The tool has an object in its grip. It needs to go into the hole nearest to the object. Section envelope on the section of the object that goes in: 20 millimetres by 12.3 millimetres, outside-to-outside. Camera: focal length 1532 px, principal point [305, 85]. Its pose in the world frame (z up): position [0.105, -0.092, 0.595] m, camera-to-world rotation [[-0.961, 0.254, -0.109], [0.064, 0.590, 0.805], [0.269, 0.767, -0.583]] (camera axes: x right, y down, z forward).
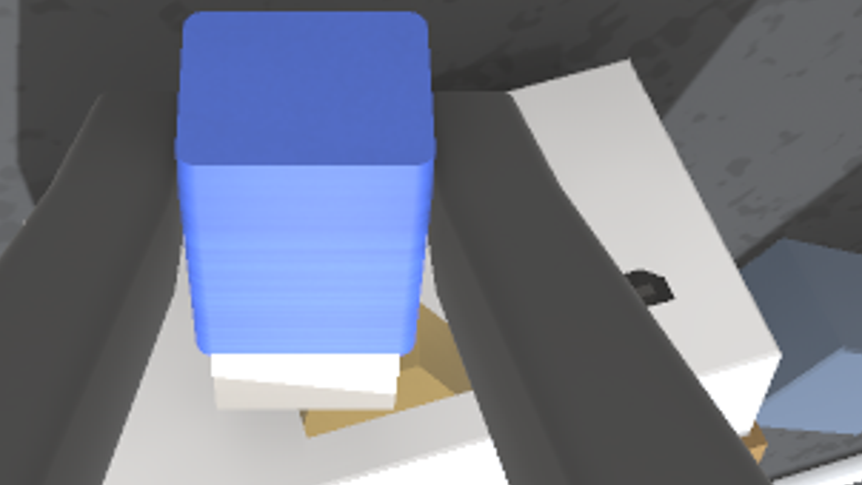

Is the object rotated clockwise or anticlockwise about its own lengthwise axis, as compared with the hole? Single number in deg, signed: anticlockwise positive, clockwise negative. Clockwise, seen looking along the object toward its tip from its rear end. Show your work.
Across its tip, its midline runs from [218, 360] to [392, 360]
Matched to the hole, that would run from [221, 382] to [388, 340]
So it's rolled about 16° clockwise
=> -16
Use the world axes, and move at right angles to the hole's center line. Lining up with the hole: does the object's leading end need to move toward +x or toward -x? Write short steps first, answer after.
Move to the right ≈ 8.2 mm, along [-0.98, 0.00, 0.19]
Move further from the camera ≈ -0.5 mm, along [-0.19, 0.00, -0.98]
x: 8.2 × -0.98 + -0.5 × -0.19 = -7.9 mm
=> -x
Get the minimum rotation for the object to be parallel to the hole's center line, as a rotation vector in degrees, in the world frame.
[0, 0, 4]
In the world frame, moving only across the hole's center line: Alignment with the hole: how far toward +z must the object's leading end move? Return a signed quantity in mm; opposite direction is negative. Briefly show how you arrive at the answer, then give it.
Move to the right ≈ 8.2 mm, along [-0.98, 0.00, 0.19]
Move further from the camera ≈ -0.5 mm, along [-0.19, 0.00, -0.98]
z: 8.2 × 0.19 + -0.5 × -0.98 = 2.0 mm
=> 2.0
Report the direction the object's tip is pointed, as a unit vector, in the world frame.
[0.07, 1.00, 0.00]
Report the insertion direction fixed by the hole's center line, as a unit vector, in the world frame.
[0.00, 1.00, 0.00]
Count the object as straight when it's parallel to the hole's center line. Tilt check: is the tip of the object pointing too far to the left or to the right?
left
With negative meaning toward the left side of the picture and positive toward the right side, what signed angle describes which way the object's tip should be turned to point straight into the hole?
+4°
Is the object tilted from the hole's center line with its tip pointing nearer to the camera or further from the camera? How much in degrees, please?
1° nearer
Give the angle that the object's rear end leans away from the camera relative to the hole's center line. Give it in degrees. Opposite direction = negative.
1
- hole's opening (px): [377, 364]
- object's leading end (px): [305, 360]
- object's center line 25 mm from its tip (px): [305, 247]
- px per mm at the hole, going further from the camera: 7.9
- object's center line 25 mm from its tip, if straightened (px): [289, 252]
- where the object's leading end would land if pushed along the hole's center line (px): [306, 367]
